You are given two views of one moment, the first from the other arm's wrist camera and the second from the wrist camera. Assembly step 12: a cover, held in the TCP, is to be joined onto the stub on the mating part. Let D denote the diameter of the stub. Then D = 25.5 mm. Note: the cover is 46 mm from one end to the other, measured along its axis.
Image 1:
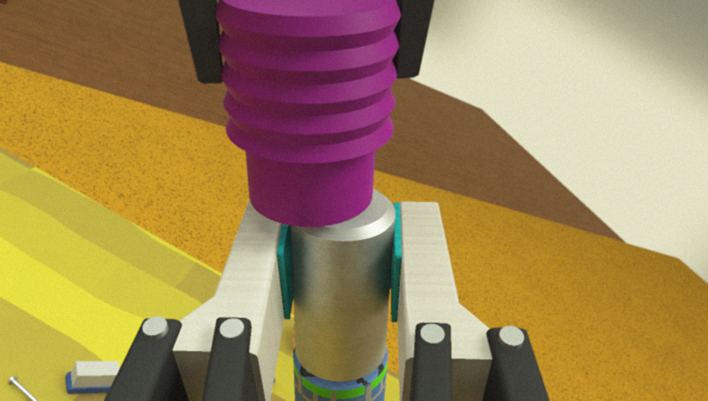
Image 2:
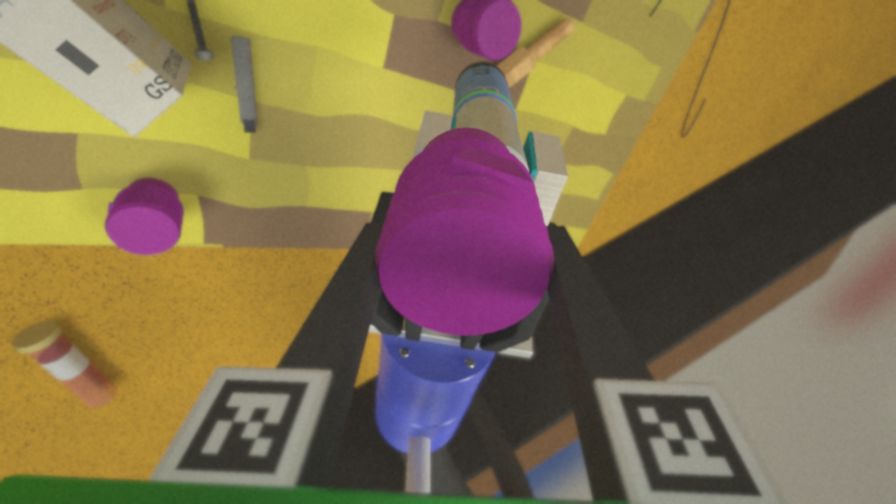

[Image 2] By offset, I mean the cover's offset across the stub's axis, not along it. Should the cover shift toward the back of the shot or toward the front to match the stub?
Toward the back

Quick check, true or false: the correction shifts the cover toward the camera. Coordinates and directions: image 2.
False

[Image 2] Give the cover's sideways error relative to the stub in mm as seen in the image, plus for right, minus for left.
-7.0 mm
